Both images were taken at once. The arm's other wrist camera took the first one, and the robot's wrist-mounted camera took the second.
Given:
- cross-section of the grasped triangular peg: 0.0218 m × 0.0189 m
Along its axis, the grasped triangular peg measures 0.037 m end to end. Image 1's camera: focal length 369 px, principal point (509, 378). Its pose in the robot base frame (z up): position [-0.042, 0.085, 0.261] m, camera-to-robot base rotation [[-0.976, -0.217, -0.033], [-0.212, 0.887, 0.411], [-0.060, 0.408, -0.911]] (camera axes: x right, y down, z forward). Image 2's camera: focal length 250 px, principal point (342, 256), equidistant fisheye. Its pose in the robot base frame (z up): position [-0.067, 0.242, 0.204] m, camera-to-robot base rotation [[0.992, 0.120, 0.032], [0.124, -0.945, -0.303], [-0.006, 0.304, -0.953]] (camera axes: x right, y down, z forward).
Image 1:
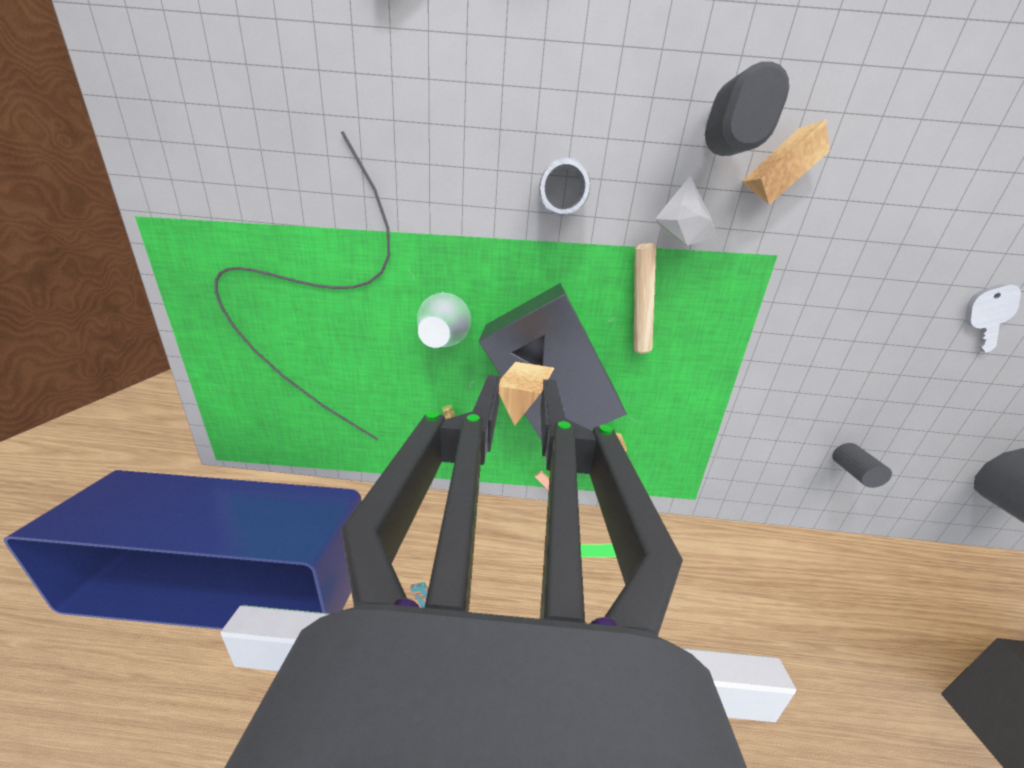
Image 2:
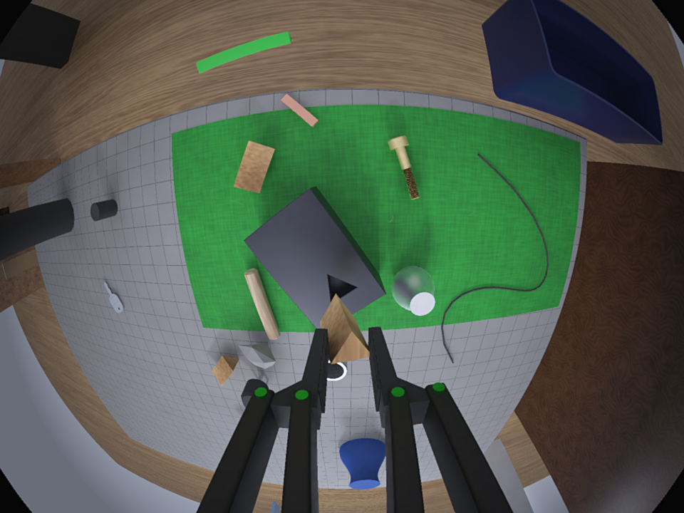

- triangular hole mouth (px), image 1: (532, 353)
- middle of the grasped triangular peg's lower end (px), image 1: (533, 375)
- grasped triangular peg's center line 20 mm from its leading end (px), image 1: (525, 388)
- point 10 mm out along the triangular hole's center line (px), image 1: (532, 359)
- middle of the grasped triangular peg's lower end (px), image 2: (336, 311)
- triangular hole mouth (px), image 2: (338, 289)
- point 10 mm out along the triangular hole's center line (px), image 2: (338, 295)
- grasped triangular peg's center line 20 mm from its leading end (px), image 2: (344, 331)
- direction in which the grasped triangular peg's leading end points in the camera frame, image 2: [-0.22, -0.34, 0.92]
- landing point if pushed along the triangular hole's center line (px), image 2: (337, 288)
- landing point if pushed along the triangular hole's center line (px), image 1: (533, 354)
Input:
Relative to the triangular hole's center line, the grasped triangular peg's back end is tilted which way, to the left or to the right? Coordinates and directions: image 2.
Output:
right
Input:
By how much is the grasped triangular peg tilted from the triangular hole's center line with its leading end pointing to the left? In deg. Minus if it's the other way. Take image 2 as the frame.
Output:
13
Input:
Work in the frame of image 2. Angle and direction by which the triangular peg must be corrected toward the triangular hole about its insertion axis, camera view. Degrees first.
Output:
33° counterclockwise
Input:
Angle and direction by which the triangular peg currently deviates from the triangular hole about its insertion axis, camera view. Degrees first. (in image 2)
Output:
33° clockwise
